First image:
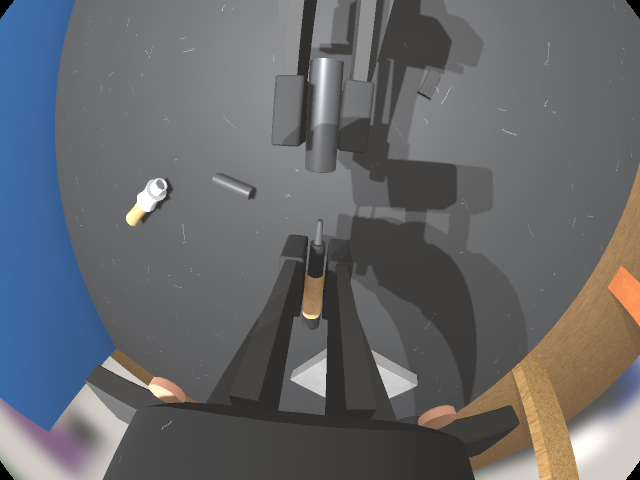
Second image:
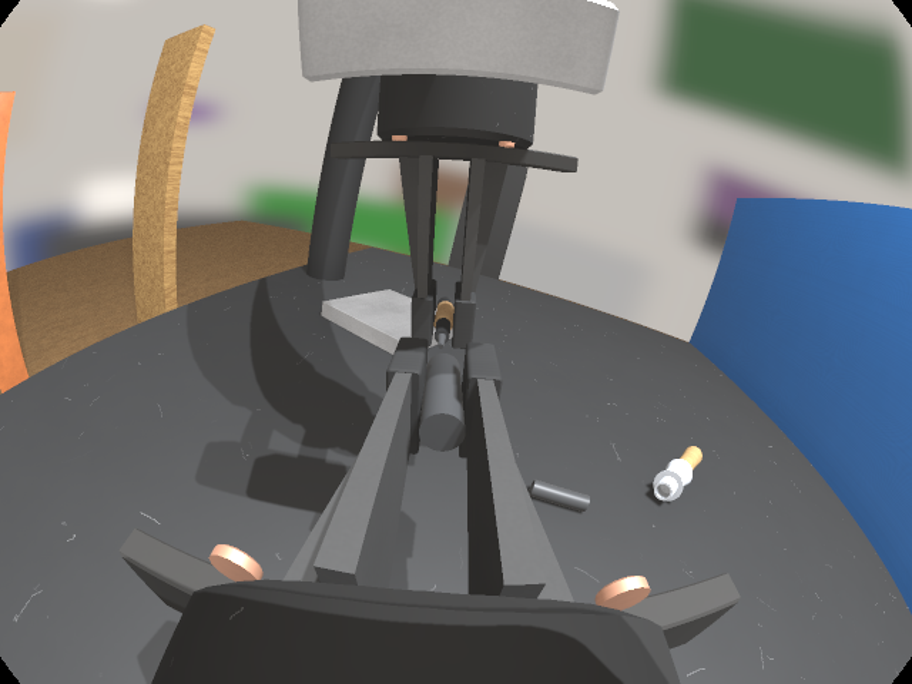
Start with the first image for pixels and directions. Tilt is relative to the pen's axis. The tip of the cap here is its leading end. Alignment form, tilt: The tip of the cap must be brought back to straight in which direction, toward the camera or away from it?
The tip must be brought back 3° toward the camera.
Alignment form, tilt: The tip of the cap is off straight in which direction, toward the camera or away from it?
The tip is off straight by 3° away from the camera.
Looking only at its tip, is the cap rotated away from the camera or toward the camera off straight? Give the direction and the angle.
Away from the camera, 3°
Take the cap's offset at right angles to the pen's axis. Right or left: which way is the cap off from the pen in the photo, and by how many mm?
Left, 1.7 mm
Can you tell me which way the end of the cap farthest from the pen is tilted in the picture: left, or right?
Left
